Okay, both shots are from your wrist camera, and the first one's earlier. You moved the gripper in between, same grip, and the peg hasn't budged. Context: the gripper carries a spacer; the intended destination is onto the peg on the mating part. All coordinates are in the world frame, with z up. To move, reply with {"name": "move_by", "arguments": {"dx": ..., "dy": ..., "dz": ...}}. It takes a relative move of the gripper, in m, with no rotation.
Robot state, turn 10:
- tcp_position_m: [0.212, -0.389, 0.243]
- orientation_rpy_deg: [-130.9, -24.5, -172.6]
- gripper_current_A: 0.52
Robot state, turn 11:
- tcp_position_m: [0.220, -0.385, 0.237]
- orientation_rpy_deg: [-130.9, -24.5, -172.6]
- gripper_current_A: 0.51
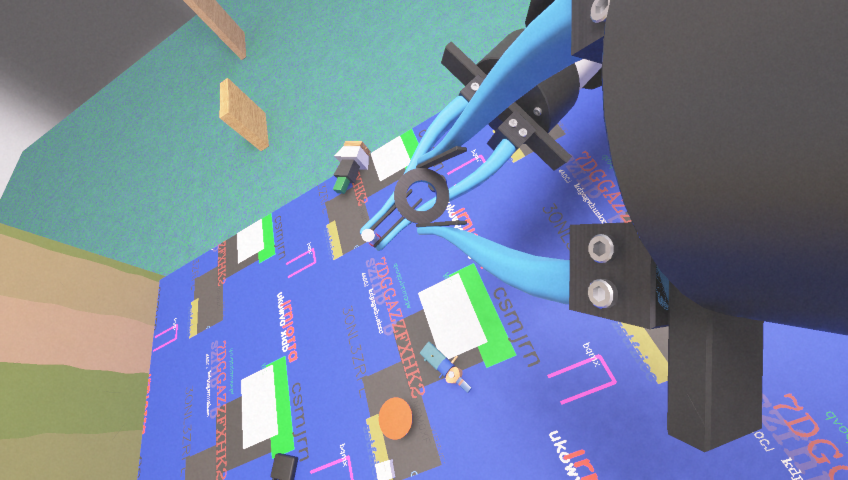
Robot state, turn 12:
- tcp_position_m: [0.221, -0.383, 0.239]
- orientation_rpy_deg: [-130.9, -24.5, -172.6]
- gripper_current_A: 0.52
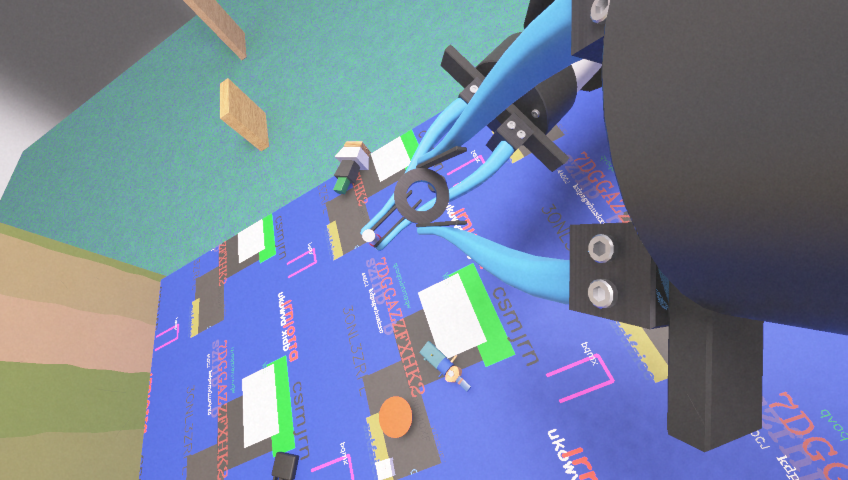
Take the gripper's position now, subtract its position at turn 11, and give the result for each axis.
[0.001, 0.002, 0.002]
